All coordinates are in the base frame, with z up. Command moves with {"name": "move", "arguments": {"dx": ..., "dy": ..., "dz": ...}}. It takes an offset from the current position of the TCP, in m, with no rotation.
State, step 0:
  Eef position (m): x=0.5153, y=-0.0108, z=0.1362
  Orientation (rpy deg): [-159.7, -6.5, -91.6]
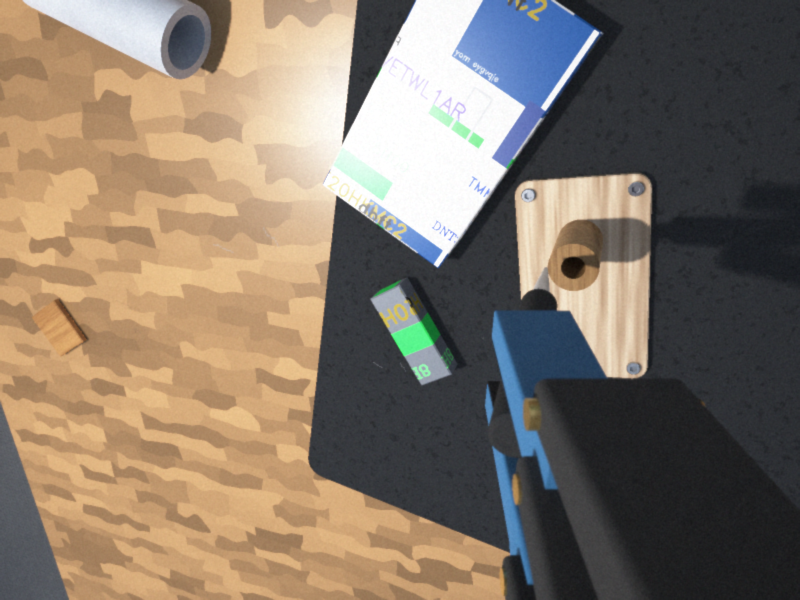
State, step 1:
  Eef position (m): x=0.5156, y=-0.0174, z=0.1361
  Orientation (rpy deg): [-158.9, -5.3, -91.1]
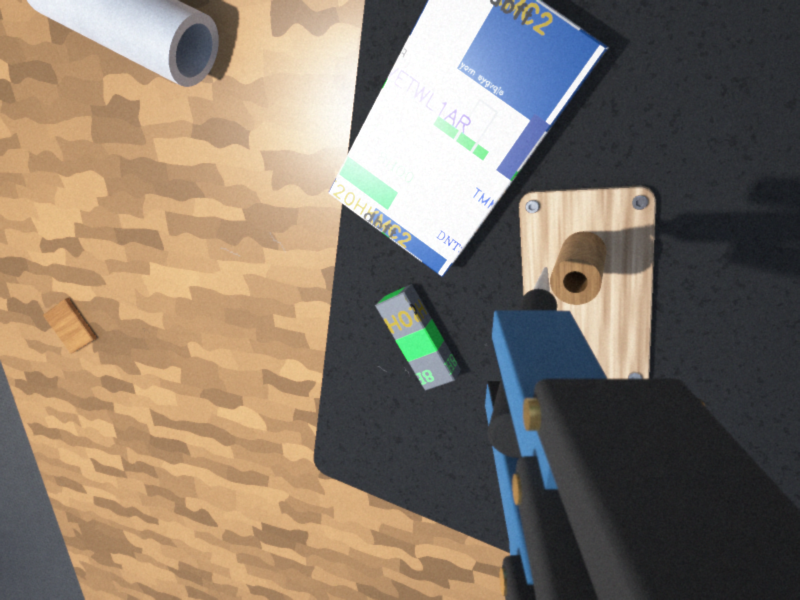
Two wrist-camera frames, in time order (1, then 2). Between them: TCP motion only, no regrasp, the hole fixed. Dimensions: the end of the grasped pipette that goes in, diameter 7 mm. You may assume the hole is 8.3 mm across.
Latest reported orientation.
[-158.9, -5.3, -91.1]
